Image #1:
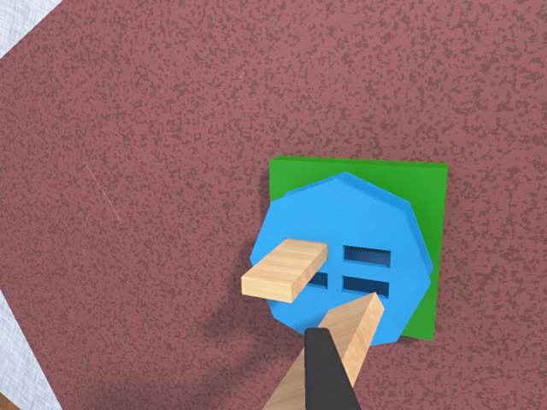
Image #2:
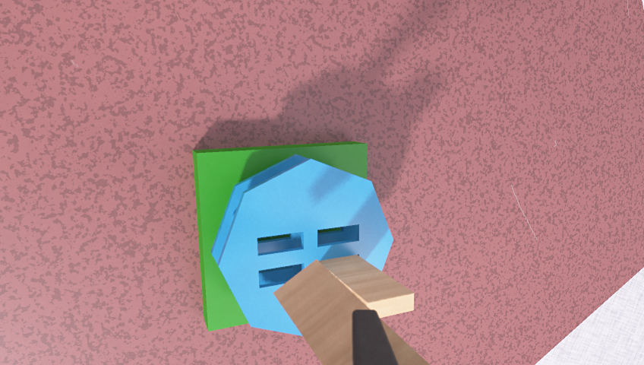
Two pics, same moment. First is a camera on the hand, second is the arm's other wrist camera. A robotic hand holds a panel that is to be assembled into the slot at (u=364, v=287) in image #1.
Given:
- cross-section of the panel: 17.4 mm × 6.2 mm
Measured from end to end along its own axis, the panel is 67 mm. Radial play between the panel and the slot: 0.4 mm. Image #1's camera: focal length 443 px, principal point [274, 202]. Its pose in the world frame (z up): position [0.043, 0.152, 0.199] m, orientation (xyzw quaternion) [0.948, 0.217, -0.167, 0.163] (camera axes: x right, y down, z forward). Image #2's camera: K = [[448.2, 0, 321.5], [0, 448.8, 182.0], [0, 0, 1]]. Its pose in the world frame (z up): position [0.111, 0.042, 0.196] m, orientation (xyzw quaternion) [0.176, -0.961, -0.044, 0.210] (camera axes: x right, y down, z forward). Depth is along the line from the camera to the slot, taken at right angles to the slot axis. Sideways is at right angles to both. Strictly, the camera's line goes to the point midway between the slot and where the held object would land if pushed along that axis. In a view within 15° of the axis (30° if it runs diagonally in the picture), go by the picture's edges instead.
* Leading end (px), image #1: [356, 309]
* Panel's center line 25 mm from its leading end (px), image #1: [336, 346]
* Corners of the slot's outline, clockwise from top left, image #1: [341, 275], [389, 282], [388, 299], [341, 291]
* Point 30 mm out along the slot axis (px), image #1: [345, 324]
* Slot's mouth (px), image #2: [281, 243]
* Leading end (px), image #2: [299, 282]
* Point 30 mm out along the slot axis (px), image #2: [309, 270]
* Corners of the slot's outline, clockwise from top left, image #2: [257, 237], [303, 231], [303, 249], [257, 256]
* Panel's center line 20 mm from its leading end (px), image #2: [323, 310]
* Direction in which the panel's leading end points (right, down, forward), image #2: [-0.39, -0.20, 0.90]
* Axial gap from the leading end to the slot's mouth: 27.1 mm
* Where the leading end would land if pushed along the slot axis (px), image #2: [274, 256]
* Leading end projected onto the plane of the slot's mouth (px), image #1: [372, 277]
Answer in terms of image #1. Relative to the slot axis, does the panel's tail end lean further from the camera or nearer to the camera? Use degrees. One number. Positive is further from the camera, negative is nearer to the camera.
-2.1
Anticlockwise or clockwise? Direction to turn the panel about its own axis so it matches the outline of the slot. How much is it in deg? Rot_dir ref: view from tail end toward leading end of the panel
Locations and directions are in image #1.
31.2 degrees clockwise
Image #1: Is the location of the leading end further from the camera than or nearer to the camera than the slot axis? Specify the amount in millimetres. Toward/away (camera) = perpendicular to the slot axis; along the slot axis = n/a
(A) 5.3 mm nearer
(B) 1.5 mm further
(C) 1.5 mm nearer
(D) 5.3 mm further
A
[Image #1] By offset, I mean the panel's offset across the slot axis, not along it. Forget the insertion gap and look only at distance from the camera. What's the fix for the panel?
Move it away from the camera.
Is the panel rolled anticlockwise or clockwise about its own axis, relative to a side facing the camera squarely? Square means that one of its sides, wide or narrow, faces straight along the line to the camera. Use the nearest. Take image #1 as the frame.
Clockwise
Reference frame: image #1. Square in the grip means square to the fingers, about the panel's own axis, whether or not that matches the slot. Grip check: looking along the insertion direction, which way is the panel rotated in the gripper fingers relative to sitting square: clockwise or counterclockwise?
Counterclockwise
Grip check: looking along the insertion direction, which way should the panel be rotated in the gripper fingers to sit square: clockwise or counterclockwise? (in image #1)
Clockwise
